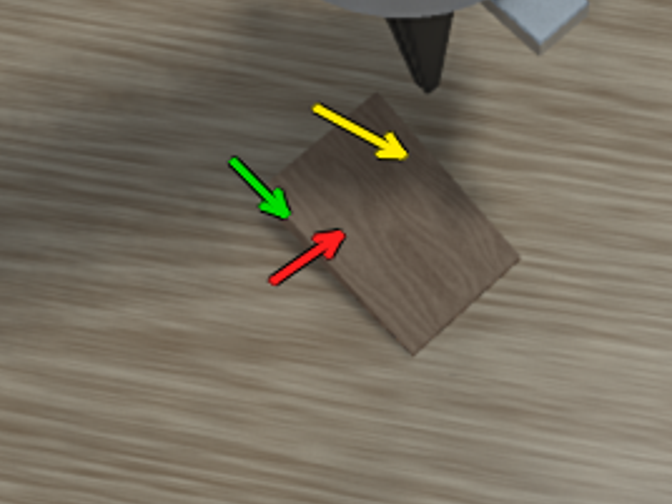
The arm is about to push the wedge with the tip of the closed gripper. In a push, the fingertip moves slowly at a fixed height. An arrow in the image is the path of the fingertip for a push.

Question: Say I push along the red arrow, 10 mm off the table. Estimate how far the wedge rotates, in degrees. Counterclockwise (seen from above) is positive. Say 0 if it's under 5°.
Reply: 0
